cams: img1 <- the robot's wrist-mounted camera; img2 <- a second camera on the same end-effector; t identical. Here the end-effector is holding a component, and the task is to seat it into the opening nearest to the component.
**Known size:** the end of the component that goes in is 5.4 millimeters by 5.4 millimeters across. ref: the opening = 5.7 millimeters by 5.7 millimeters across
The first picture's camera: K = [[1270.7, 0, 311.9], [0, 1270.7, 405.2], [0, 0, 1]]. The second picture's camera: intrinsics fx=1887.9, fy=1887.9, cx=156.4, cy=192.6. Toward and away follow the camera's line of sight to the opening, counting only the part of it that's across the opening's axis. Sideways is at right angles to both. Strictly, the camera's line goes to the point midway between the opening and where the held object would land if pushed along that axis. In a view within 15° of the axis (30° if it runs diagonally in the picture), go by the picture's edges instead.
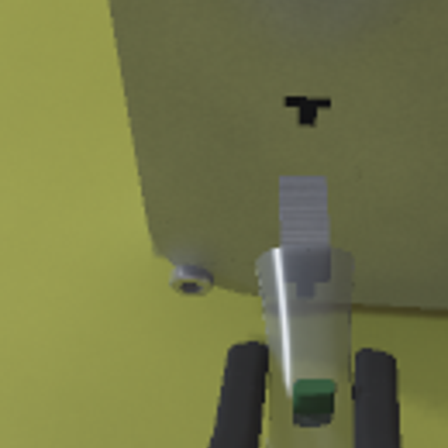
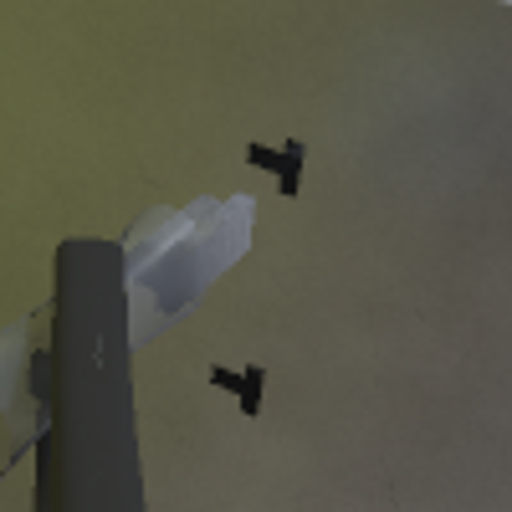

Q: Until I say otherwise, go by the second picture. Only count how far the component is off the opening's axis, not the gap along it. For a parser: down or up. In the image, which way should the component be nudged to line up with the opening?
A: up

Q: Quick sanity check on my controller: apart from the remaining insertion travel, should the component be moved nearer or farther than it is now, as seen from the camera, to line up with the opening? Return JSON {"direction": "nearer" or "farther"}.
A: {"direction": "farther"}

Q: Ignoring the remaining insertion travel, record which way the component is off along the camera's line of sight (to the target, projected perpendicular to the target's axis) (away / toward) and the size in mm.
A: Toward, 1.2 mm

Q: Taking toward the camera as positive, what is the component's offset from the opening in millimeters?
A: 1.2 mm

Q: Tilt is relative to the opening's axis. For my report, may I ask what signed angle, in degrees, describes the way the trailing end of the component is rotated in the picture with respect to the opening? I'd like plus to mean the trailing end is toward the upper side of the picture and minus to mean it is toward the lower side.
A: -3.2°

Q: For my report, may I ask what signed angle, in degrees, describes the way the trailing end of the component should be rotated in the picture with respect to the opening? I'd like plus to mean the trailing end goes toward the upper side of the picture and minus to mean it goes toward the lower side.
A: +3.2°

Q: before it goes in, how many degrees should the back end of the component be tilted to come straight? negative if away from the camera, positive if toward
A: +4.6°

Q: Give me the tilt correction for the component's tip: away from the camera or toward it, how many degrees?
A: Away from the camera, 4.6°
